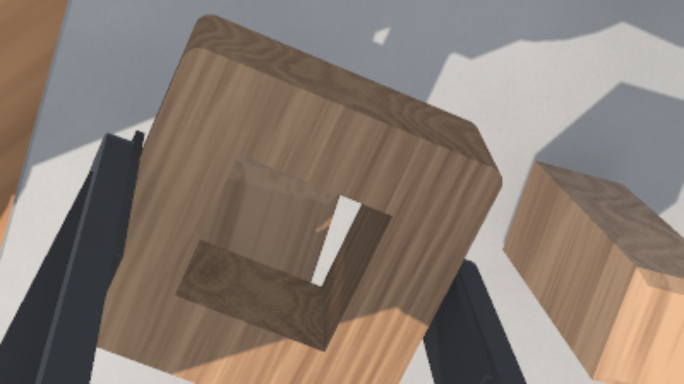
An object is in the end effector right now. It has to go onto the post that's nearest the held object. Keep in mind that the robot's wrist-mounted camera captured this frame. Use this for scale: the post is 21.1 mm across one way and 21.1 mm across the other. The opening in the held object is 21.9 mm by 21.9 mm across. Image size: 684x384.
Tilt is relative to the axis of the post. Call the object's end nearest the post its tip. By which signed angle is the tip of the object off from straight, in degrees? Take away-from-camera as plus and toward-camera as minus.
-2°

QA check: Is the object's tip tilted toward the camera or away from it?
The tip is tilted 2° toward the camera.

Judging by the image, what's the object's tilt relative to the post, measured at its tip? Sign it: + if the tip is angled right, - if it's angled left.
5°

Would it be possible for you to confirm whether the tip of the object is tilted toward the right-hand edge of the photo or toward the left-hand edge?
It is tilted toward the right-hand edge.

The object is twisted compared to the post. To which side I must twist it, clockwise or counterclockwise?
Counterclockwise

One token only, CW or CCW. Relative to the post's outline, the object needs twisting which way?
CCW

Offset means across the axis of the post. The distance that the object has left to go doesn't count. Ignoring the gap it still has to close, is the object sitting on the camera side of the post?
Yes

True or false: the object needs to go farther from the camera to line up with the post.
True

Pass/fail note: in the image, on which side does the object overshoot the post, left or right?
Right

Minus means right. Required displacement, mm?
4.9 mm

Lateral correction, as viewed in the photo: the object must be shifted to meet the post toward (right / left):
Left
